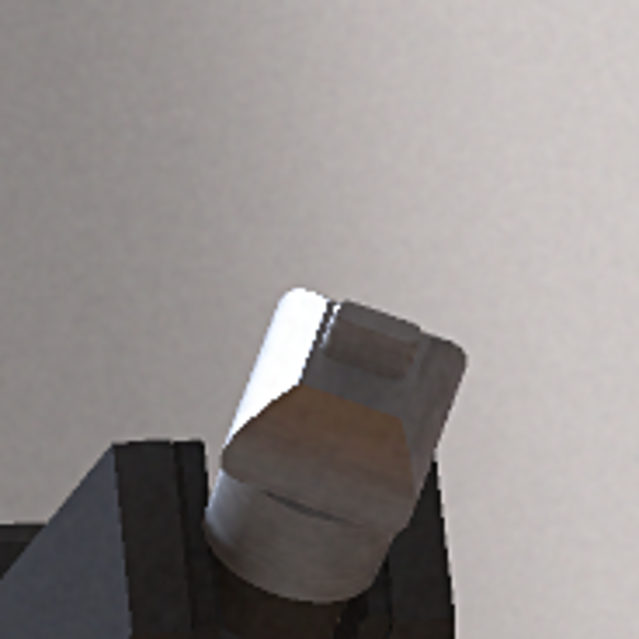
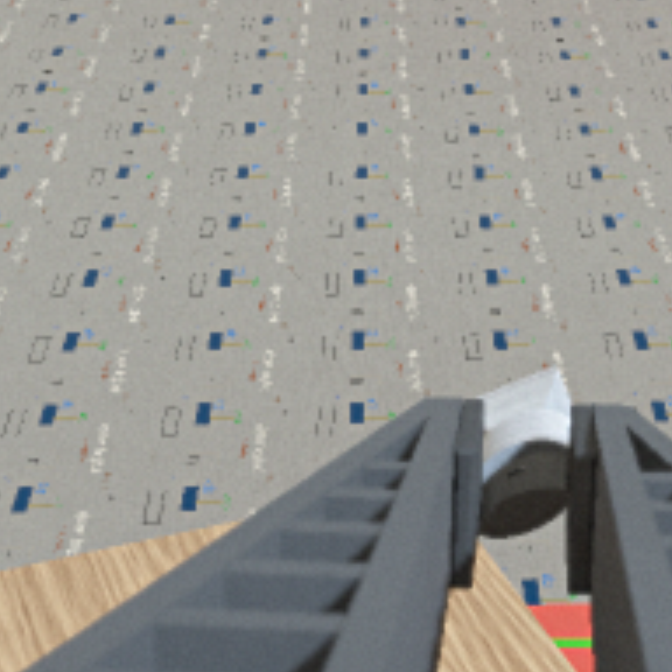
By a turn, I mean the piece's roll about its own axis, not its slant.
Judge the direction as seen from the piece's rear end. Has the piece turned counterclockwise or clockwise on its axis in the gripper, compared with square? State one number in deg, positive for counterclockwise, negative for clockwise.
25
